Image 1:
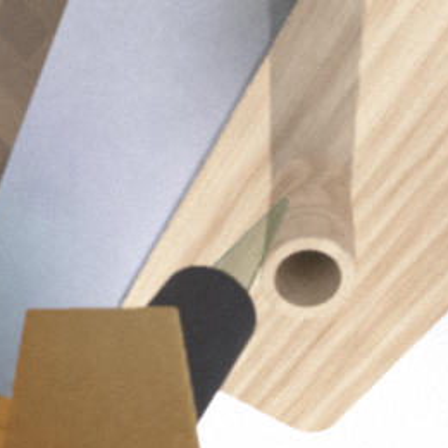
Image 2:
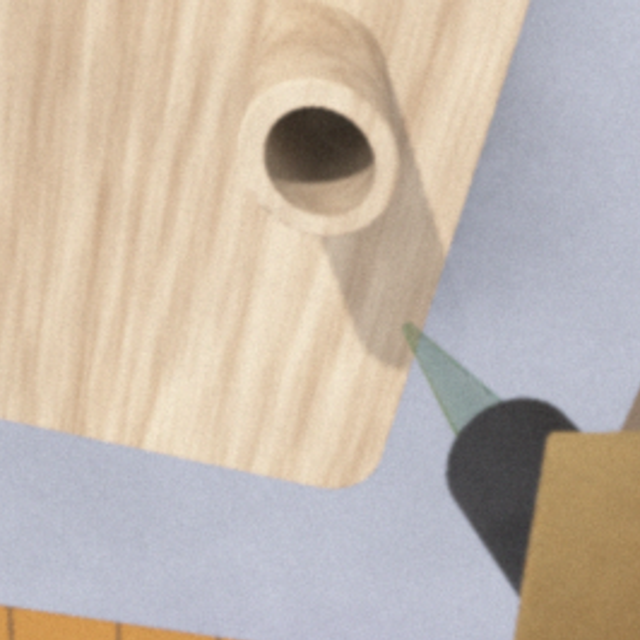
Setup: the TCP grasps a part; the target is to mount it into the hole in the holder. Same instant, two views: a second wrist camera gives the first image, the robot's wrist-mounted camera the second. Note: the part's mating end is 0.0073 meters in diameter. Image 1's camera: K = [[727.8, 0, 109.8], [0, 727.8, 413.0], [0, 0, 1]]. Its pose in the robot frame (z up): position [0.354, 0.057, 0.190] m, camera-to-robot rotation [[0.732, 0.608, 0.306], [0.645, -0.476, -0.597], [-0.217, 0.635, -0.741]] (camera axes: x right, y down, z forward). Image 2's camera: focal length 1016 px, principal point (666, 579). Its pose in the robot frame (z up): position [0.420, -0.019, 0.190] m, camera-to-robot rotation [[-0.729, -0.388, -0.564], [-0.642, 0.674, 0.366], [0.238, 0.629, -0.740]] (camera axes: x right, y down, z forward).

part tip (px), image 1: (284, 202)
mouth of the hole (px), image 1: (307, 279)
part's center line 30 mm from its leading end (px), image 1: (214, 301)
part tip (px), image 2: (408, 328)
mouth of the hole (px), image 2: (320, 162)
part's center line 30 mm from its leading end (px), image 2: (504, 450)
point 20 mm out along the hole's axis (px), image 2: (317, 234)
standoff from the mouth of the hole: 6.7 mm
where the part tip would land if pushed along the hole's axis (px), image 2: (405, 303)
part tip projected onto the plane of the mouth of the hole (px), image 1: (286, 184)
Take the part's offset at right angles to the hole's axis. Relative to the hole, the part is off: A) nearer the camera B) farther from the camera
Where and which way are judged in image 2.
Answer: B
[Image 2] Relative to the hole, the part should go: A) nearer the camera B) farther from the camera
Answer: A
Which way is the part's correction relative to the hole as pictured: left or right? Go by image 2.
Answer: Left
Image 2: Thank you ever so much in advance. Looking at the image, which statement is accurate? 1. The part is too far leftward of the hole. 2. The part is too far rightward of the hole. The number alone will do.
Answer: 2
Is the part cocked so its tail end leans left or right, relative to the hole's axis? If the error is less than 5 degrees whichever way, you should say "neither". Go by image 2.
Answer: right
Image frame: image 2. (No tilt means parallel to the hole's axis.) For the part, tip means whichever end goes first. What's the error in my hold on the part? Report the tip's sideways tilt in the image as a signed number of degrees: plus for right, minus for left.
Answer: -13.9°
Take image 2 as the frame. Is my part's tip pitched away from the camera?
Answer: Yes.
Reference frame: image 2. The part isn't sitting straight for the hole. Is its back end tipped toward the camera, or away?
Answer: Toward
